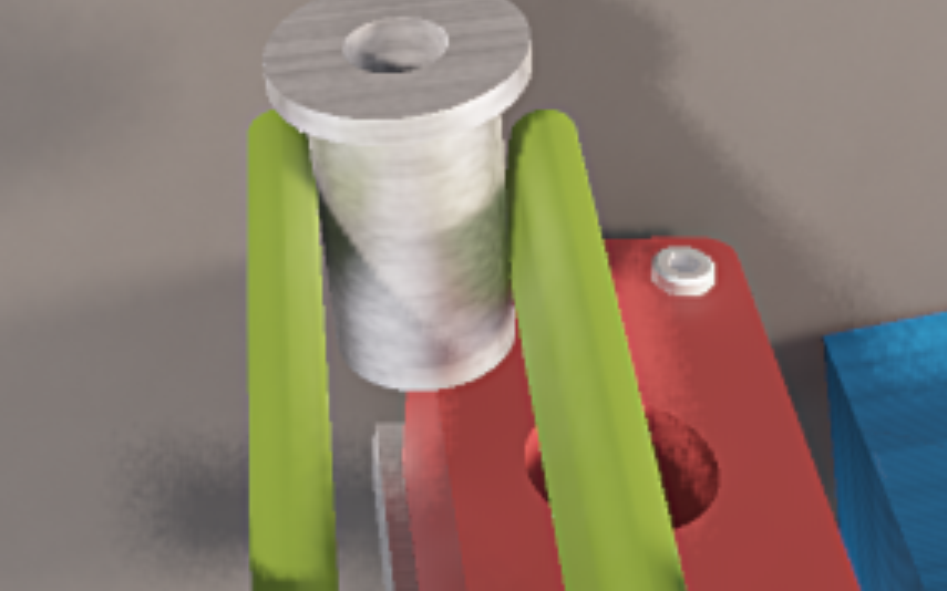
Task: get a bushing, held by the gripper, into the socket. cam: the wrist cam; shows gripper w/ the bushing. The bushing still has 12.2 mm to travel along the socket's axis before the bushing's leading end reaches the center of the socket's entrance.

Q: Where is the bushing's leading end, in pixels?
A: (425, 330)

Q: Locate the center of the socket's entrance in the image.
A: (621, 464)

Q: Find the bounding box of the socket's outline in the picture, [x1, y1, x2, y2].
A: [524, 399, 719, 534]

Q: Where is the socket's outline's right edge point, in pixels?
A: (719, 478)

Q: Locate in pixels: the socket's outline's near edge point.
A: (617, 533)

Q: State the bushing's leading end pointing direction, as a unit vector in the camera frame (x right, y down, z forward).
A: [0.14, 0.81, 0.58]

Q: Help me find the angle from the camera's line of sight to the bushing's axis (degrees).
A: 50 deg

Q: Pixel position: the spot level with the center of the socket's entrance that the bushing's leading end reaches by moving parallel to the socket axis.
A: (416, 451)

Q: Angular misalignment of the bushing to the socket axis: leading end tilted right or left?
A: right

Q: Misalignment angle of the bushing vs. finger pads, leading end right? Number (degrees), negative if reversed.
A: 8

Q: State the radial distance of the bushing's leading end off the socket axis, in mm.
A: 15.7 mm
